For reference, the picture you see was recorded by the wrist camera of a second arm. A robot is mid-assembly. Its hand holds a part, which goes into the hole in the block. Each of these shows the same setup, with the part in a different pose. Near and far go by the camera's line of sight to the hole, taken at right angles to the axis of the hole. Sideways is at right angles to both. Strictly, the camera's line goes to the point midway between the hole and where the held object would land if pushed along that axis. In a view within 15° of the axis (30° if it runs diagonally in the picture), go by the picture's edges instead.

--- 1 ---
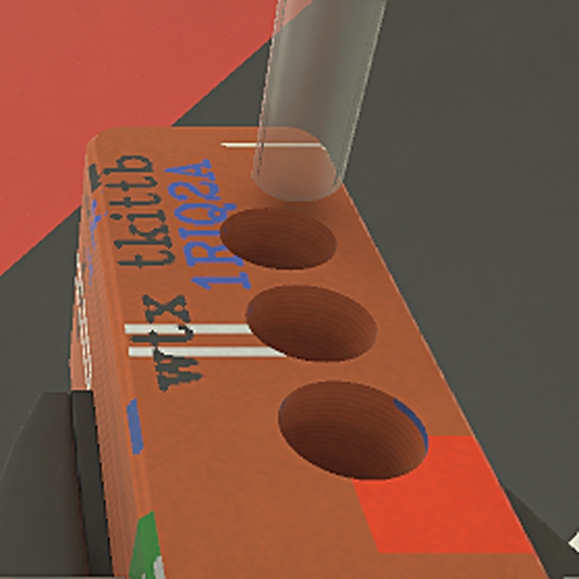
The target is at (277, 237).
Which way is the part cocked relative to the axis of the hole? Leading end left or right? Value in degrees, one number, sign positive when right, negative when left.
3

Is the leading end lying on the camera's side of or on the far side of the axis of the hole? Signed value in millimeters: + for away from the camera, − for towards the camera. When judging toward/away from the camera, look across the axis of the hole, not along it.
7.3

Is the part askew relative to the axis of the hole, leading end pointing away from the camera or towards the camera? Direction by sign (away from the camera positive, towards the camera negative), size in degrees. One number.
8
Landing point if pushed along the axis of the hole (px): (289, 202)

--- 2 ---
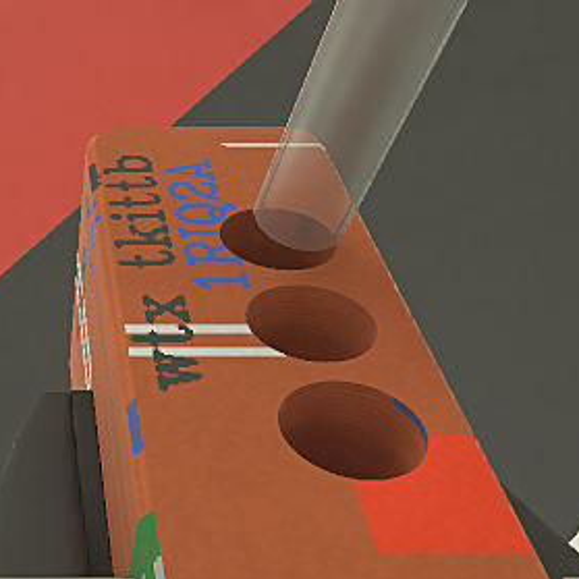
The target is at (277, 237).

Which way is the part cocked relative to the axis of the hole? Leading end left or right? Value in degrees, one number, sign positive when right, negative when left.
-8

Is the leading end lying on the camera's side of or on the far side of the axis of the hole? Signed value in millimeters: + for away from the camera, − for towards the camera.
-0.5

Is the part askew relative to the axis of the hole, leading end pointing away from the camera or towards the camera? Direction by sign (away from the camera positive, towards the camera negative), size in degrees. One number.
9
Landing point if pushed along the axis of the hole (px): (292, 243)

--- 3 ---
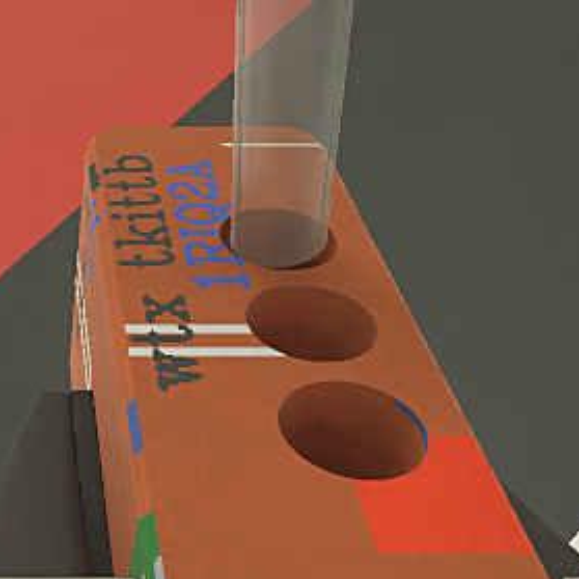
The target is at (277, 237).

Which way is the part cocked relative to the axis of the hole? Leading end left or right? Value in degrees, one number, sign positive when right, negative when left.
9

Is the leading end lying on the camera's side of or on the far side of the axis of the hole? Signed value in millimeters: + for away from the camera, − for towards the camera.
-2.0

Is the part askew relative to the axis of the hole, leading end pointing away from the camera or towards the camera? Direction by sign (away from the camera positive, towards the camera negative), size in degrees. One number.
4
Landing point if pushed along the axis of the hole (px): (275, 248)

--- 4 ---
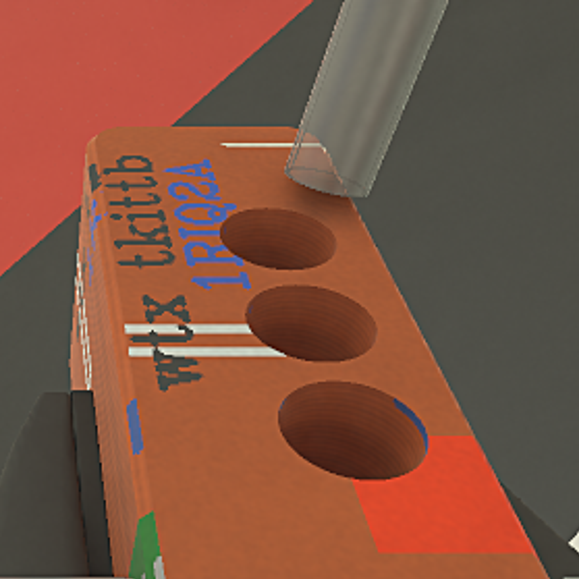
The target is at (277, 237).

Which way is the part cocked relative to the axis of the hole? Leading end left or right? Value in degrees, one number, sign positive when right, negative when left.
-5

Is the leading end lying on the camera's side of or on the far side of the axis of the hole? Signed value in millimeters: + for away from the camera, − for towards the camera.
10.6

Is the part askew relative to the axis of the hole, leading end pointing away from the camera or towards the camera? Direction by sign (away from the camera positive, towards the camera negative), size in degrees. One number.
-14
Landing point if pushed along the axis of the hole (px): (322, 192)

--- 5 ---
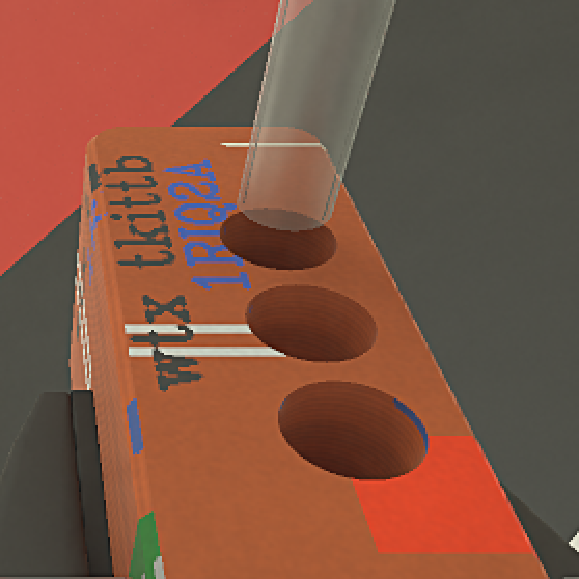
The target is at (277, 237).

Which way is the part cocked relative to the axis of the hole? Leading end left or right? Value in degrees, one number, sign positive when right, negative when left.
0

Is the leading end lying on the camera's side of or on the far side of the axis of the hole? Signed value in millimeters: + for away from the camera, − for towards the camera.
0.1

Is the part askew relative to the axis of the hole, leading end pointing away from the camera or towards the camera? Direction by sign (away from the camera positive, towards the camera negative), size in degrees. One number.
0
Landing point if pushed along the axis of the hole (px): (276, 237)

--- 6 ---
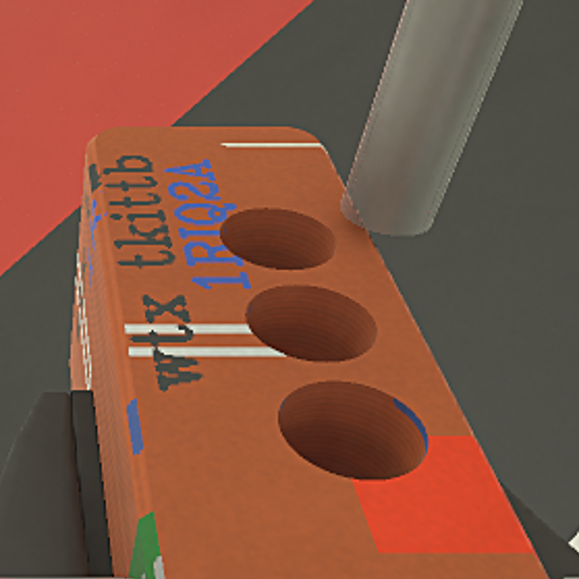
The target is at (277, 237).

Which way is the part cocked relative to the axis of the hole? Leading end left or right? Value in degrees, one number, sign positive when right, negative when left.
-1

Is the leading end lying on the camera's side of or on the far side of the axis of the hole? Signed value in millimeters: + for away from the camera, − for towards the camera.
6.8

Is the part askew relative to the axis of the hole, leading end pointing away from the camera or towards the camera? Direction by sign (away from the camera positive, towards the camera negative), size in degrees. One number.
-3
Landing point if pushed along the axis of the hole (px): (382, 223)

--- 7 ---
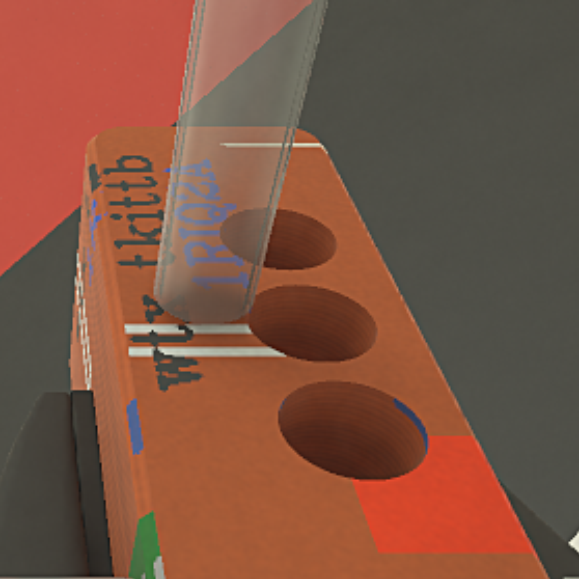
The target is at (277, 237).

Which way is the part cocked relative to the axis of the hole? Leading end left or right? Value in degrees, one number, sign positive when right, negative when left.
0

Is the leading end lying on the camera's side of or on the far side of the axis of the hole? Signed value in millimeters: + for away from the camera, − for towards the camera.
-13.4

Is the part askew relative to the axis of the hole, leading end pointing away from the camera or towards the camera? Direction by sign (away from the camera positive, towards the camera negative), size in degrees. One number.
2
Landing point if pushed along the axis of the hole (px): (201, 303)

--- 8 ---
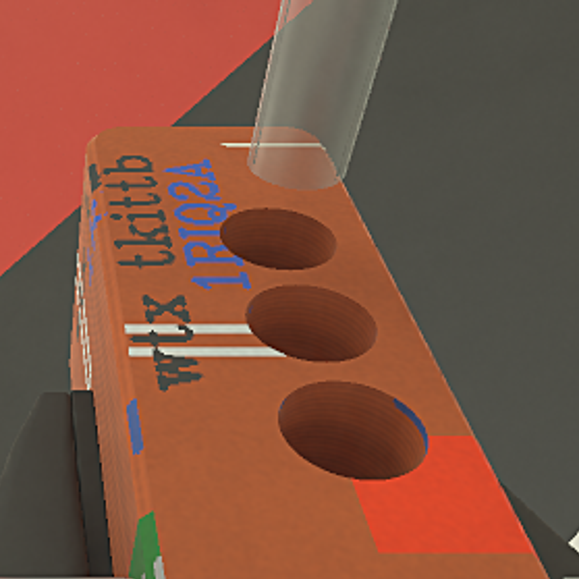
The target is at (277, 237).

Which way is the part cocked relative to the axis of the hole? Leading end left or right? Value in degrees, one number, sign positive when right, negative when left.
0

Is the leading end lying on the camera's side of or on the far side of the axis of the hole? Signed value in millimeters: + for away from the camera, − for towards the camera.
0.0

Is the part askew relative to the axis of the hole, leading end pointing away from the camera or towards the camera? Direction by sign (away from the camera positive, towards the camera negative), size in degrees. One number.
0
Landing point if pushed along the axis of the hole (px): (277, 237)
